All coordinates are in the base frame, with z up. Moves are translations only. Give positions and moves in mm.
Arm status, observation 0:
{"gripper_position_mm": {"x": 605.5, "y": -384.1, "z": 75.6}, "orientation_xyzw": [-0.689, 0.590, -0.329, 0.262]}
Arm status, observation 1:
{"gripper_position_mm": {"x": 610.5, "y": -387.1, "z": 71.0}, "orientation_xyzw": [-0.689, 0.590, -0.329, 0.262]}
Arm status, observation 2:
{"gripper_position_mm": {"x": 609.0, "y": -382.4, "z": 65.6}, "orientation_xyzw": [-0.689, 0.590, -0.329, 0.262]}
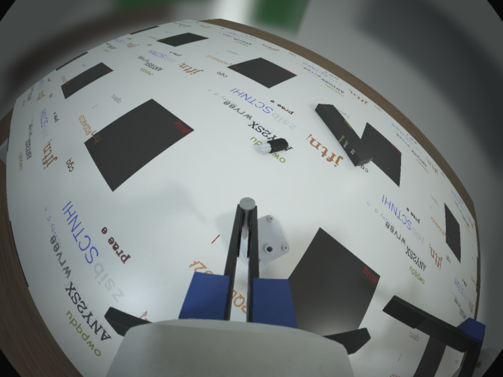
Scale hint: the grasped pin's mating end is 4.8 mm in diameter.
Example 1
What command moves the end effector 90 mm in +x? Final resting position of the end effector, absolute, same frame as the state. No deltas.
{"x": 699.0, "y": -382.4, "z": 65.6}
